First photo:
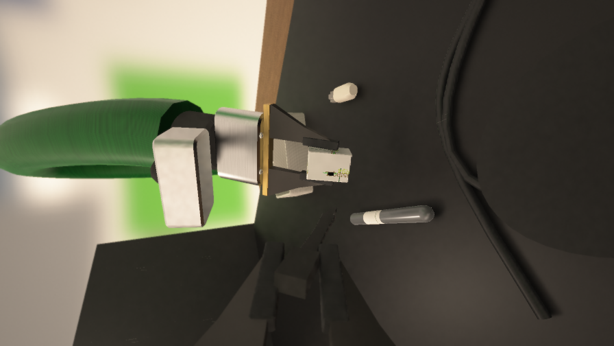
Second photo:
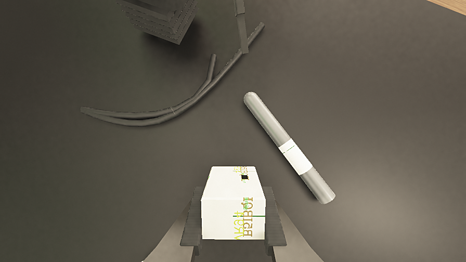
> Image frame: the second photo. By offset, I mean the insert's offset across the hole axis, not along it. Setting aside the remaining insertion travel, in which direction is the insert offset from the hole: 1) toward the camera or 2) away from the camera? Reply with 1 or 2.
1
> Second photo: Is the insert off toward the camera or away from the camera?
toward the camera
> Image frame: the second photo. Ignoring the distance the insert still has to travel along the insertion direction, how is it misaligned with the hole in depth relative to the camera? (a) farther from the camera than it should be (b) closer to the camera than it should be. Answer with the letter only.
b
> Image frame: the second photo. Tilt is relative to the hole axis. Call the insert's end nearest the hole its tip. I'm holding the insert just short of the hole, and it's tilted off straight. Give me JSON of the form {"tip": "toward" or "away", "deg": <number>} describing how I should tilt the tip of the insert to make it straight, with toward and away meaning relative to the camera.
{"tip": "toward", "deg": 18}
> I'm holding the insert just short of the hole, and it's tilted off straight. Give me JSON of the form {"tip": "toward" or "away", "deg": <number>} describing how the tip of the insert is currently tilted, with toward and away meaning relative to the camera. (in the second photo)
{"tip": "away", "deg": 18}
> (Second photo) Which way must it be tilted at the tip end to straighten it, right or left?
left
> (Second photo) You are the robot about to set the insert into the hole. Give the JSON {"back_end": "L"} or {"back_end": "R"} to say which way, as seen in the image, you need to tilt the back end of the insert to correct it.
{"back_end": "R"}
